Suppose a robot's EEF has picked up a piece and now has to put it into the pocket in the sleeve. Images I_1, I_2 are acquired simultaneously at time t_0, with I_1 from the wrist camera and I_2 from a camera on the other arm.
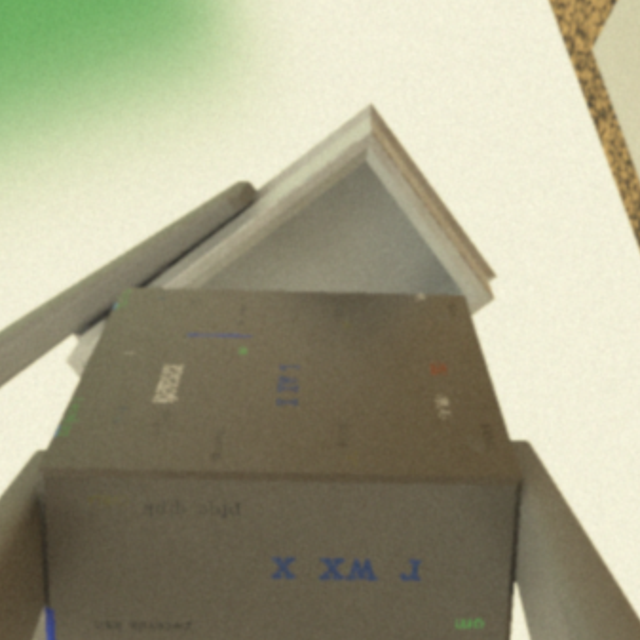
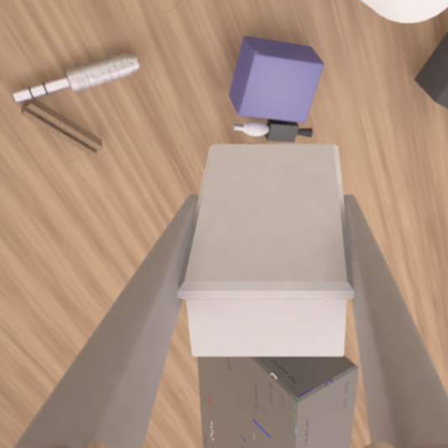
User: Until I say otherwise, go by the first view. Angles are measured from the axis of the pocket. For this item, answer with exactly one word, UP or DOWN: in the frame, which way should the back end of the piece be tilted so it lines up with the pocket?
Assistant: UP

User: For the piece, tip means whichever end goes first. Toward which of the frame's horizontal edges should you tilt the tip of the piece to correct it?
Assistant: Toward the bottom edge

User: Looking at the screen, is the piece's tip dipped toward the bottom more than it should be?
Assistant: No

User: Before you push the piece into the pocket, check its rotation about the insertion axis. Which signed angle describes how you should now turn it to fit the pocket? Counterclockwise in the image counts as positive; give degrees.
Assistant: +38°

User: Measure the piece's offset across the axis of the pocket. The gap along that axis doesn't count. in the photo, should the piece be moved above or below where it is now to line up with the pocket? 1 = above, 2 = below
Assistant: 2

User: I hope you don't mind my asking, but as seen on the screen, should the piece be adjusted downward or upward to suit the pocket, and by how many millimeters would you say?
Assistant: Downward, 2.0 mm

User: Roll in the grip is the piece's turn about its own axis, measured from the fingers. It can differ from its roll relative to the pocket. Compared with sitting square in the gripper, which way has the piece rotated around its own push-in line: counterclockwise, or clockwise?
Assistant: It has rotated clockwise, by 2 degrees.

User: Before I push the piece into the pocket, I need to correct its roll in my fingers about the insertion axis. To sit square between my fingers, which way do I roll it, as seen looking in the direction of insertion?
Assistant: Counterclockwise

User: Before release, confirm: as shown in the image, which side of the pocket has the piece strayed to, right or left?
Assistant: Right

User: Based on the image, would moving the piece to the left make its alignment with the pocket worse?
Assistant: No

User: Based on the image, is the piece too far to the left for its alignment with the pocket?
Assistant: No
